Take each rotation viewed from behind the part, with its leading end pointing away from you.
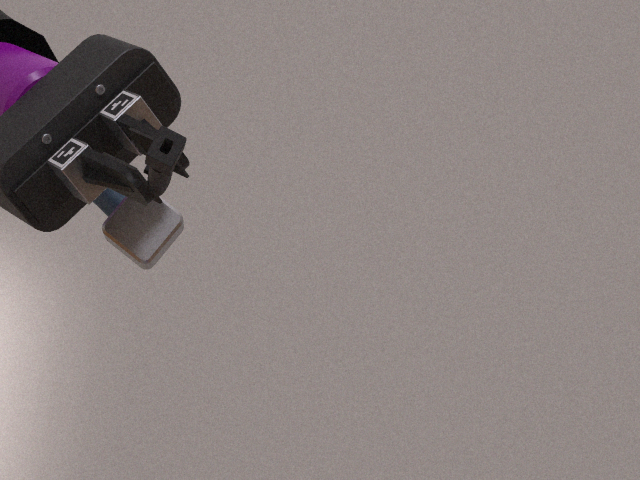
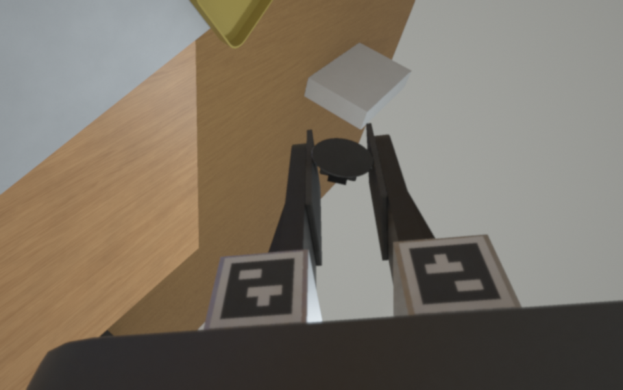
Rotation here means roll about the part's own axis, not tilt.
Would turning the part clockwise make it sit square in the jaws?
no
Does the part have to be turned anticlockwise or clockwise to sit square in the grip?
anticlockwise
